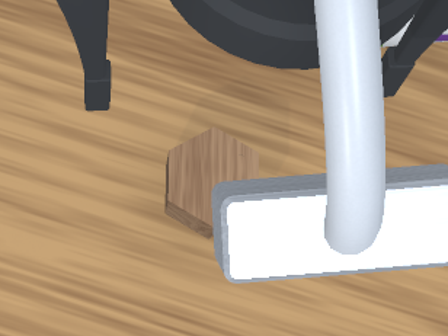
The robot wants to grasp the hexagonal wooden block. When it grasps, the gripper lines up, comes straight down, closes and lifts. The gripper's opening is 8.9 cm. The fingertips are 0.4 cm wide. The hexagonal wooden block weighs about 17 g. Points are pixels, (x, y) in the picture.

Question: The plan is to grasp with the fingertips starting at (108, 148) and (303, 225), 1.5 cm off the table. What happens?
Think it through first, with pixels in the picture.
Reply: Way in: clear.
The fingers overlap it by 0.8 cm from their tips.
Width at the pads: 4.1 cm
Once gripped, the pads press on it about 10° from head-on.
Weight: about 17 g
Center of mass: (211, 183), 0.3 cm horizontally from the middle of where it's gripped
The pads can hold that.
Answer: It's held firmly, and lifts cleanly.
